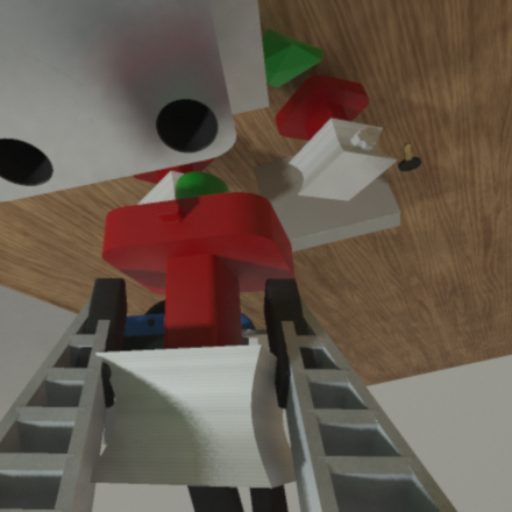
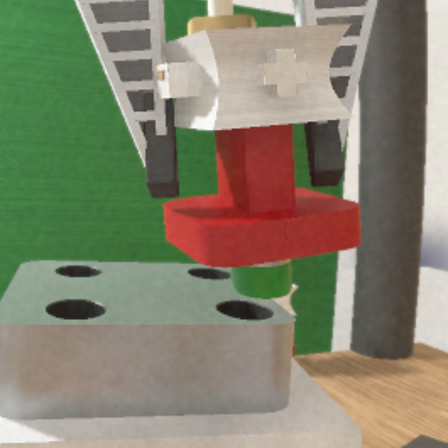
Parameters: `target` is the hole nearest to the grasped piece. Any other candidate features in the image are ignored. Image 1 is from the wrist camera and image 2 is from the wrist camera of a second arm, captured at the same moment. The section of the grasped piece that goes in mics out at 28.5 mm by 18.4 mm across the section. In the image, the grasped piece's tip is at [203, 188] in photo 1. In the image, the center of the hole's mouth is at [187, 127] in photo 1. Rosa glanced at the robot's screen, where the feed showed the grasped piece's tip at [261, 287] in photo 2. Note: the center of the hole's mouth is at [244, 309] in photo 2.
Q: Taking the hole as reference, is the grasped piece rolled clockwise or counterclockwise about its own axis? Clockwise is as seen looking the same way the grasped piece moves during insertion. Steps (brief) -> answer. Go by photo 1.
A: Across its leading end, its midline runs from [180, 192] to [227, 185]
Matched to the hole, that would run from [179, 190] to [228, 187]
So it's rolled about 8° counterclockwise
Answer: Counterclockwise
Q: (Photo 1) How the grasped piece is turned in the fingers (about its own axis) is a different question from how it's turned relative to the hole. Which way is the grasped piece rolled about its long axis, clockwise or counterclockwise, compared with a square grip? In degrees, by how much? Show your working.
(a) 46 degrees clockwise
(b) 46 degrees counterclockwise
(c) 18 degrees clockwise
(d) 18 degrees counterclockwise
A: Across its leading end, its midline runs from [180, 192] to [227, 185]
Square in the fingers, that would run from [178, 188] to [228, 188]
So it's rolled about 18° counterclockwise
Answer: d
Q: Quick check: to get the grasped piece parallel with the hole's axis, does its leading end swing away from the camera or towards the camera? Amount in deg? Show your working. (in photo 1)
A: If it were straight, the grasped piece would be seen about 60° from end-on
It's seen about 65° from end-on
Its tail end leans 65 - 60 = 5° away from the camera, so its leading end points towards the camera
Answer: Away, 5 degrees
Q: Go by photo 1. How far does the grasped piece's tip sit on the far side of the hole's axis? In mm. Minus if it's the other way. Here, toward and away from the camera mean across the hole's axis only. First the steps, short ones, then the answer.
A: Photo 1: leading end at [203, 188], hole at [187, 127]
Photo 2: leading end at [261, 287], hole at [244, 309]
Let g be the gap along the axis, d the offset away from photo 1's camera, and s the offset to the right in photo 1
s ≈ 2.2 mm
In photo 1 it looks 21.9 mm out along the axis: 0.8 g + 0.6 d - 0.01 s = 21.9
In photo 2 it looks 7.6 mm out along the axis: 0.97 g - 0.22 d + 0.03 s = 7.6
Solving: g = 12.3 mm, d = 20.1 mm
Answer: 20.1
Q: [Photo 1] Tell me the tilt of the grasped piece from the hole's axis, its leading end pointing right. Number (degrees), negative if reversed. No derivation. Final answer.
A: 8
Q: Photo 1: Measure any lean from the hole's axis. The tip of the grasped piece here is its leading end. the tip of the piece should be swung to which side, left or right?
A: left
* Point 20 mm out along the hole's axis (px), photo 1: [195, 179]
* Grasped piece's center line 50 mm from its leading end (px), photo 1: [205, 348]
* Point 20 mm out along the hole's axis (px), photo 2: [247, 255]
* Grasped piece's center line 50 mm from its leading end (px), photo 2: [251, 135]
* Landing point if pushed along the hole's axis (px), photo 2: [258, 323]
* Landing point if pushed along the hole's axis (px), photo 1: [198, 159]
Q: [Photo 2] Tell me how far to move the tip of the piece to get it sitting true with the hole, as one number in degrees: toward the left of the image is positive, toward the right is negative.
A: 7°
